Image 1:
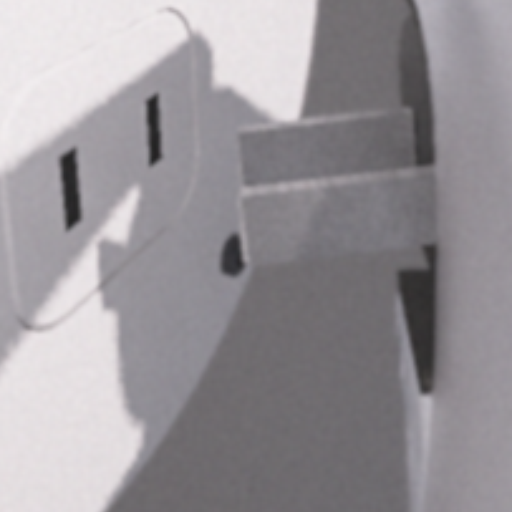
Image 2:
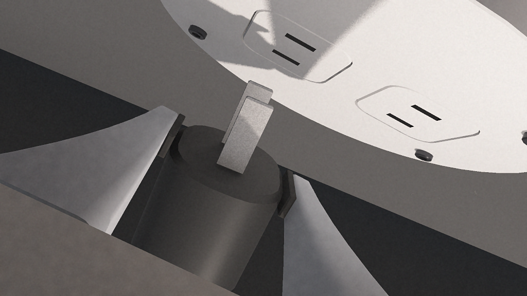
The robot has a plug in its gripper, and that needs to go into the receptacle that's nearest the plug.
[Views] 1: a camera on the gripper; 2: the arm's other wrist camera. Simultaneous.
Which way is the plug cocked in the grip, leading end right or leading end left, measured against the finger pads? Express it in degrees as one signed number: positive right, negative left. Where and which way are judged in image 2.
-5
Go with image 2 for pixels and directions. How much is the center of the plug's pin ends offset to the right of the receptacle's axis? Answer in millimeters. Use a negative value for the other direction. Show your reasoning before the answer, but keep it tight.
Leading end at [261, 92], receptacle at [292, 50]
Gap along the axis ≈ 11.6 mm
Pushed straight in, it lands at [283, 48]
Its miss has a component of 9.2 px left
Scale that way ≈ 4.44 px/mm
Offset = 9.2 / 4.44 = 2.1 mm
Final answer: -2.1
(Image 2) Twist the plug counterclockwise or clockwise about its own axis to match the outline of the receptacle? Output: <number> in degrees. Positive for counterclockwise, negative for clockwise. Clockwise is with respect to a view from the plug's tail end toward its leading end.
+1
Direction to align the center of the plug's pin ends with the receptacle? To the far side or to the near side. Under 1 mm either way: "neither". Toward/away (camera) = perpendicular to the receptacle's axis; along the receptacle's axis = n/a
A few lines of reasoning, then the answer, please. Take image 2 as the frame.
Image 2: leading end at [261, 92], receptacle at [292, 50]
Image 1: leading end at [238, 191], receptacle at [115, 157]
Let g be the gap along the axis, d the offset away from image 2's camera, and s the offset to the right in image 2
s ≈ -2.1 mm
In image 2 it looks 11.5 mm out along the axis: 0.94 g + 0.34 d = 11.5
In image 1 it looks 0.5 mm across the axis (down is positive): -0.61 d - 0.79 s = 0.5
Solving: g = 11.5 mm, d = 1.9 mm
Final answer: near side
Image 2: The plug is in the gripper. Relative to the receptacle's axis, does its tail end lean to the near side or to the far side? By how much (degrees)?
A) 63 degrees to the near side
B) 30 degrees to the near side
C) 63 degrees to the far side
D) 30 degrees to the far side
D
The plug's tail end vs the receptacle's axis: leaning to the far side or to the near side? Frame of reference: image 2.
far side
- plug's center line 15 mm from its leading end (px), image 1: [406, 171]
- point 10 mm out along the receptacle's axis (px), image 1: [211, 179]
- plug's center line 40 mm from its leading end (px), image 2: [195, 233]
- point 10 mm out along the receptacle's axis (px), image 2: [273, 89]
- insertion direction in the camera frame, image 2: [0.44, -0.89, 0.16]
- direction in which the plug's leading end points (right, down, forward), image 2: [0.41, -0.84, -0.35]
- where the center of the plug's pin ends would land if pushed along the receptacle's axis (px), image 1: [129, 166]
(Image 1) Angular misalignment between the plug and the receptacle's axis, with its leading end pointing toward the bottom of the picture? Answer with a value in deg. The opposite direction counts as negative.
+19
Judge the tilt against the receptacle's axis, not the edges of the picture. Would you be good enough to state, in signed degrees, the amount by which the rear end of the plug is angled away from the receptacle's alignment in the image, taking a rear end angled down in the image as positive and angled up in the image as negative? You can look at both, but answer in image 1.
-19°
